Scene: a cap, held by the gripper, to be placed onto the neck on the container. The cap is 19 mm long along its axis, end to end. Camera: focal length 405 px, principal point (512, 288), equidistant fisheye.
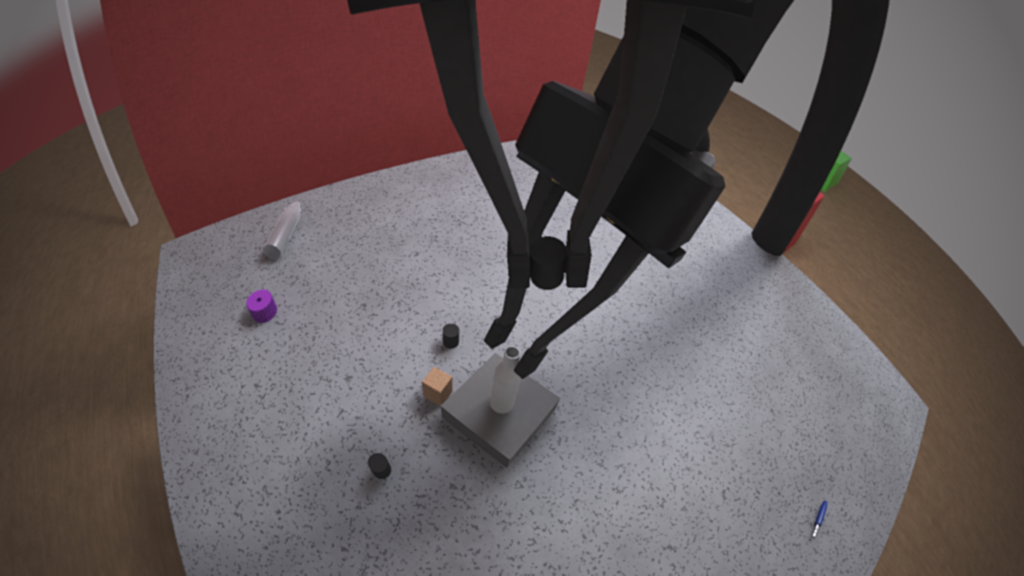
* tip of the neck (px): (512, 352)
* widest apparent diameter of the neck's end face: 16 px
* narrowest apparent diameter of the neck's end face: 13 px
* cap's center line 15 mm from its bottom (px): (548, 255)
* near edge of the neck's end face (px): (510, 358)
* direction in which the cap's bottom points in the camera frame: [0.04, 0.53, 0.84]
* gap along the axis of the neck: 89.4 mm
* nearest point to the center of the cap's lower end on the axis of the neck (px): (534, 246)
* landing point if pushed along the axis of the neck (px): (520, 378)
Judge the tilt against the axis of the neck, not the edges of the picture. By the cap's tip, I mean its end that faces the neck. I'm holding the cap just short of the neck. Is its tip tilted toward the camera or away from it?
Away from the camera.
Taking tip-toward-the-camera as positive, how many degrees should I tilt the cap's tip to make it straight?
13 degrees
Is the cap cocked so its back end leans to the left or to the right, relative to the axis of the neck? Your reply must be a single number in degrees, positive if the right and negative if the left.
-7
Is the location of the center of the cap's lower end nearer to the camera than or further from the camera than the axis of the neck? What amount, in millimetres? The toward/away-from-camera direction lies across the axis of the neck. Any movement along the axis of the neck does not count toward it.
nearer, 17.9 mm
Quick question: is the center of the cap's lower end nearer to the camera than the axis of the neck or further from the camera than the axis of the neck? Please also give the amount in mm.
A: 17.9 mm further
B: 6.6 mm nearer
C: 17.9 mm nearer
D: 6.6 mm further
C
